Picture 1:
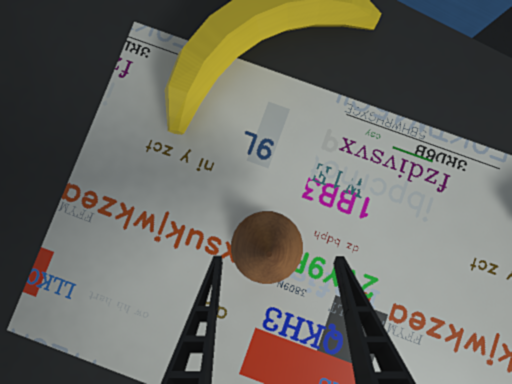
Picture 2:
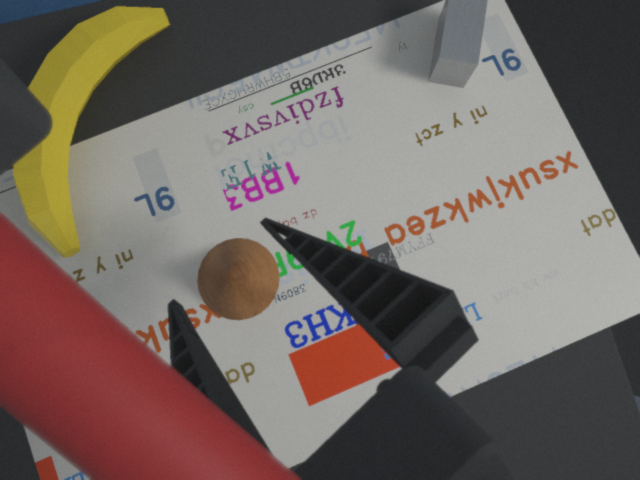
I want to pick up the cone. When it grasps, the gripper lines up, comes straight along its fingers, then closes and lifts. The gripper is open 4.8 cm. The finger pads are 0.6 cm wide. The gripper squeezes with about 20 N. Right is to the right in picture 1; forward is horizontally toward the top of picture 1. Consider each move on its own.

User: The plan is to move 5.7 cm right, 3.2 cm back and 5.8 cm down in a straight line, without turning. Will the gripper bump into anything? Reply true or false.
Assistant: true

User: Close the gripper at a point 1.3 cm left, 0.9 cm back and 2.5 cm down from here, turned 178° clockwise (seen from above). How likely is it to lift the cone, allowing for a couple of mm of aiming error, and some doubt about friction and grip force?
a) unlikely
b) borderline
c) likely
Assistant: a
